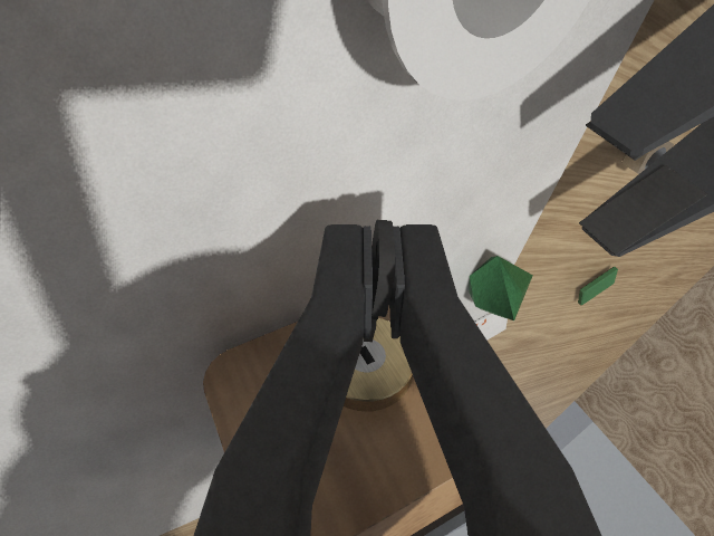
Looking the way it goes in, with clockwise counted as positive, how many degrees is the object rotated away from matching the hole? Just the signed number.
+28
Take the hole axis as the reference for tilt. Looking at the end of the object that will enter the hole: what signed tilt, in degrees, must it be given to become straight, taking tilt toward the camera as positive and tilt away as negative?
-3°
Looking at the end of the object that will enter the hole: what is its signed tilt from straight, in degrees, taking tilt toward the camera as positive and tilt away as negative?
3°
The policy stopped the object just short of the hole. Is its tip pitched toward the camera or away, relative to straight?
Its tip is pitched toward the camera.
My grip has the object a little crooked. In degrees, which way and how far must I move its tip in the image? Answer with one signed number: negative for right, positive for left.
-5°
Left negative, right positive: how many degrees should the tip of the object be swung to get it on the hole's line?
5°
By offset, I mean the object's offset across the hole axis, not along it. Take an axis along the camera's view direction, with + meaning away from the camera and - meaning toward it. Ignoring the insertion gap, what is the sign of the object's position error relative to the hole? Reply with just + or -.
-
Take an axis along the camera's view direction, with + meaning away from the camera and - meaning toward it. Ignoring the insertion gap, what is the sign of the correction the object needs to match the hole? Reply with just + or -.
+
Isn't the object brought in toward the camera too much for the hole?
Yes
